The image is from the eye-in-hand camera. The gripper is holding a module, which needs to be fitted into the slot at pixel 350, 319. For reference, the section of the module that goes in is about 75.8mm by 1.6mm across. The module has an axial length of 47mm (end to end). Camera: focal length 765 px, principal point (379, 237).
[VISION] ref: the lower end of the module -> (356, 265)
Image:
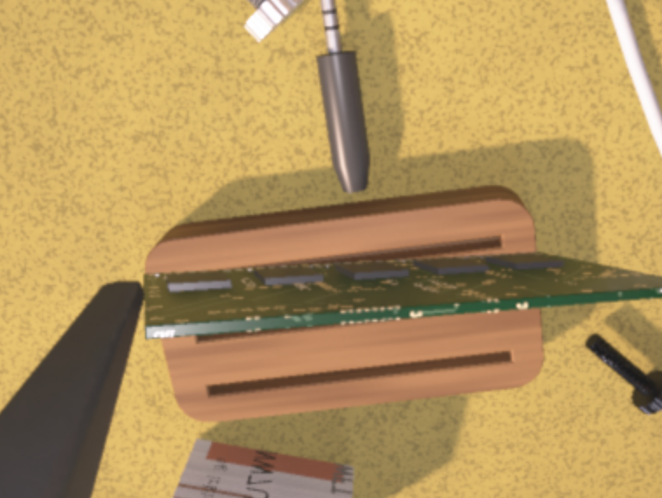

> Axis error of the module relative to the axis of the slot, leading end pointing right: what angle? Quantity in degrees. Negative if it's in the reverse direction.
-16

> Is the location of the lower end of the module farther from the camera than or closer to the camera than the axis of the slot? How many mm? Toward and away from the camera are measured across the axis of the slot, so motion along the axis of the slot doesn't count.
closer, 28.2 mm

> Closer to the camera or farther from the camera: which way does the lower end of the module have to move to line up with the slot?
farther

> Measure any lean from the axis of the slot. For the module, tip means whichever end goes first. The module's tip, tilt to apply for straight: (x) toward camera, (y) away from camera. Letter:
x

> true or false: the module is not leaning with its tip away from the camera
false

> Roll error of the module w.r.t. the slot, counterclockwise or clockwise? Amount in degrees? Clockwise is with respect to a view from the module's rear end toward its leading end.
clockwise, 8°

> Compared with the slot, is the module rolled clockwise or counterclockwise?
clockwise

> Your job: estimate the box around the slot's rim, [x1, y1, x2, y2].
[196, 295, 505, 342]

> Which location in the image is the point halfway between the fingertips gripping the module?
(406, 292)

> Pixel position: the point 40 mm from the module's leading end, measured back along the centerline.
(434, 299)

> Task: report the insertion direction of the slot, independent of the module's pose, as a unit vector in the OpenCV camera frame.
[0.00, -0.31, 0.95]

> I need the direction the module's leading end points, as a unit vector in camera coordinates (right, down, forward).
[-0.30, -0.08, 0.95]

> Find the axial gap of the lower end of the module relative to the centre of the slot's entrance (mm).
38.4 mm

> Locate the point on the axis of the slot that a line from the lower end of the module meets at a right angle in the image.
(342, 399)

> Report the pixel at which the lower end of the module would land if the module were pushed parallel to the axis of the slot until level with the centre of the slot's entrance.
(361, 208)

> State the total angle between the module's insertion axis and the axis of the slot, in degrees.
22°
